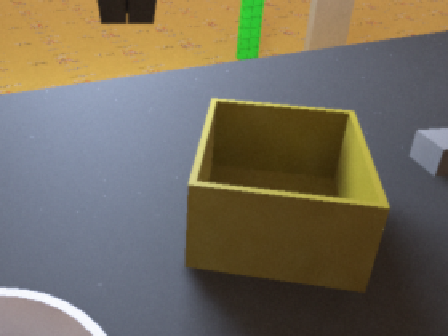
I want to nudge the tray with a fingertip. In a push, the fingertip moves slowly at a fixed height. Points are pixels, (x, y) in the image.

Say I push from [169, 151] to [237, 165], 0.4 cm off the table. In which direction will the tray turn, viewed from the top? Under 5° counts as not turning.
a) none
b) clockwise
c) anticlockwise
b
